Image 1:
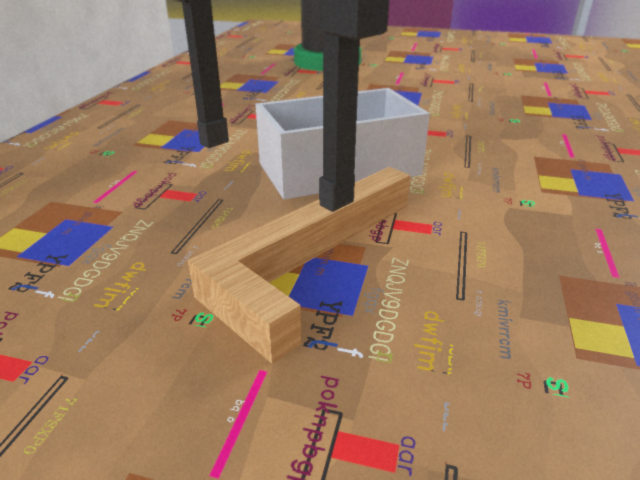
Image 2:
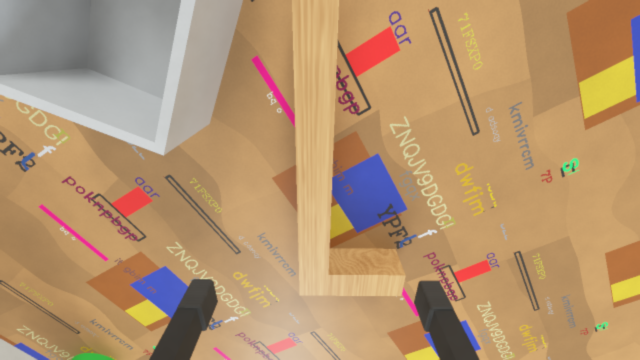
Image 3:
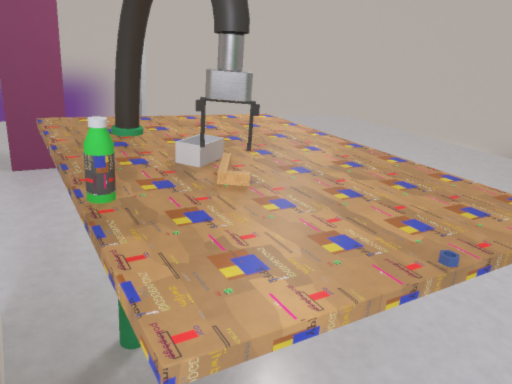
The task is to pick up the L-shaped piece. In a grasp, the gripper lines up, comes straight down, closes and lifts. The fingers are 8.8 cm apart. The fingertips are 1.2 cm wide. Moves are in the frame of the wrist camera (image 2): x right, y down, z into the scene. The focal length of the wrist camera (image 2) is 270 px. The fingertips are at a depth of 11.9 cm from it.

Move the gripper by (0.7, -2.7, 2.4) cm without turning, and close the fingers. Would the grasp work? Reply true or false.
false

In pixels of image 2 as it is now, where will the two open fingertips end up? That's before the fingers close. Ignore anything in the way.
(246, 221) and (412, 222)
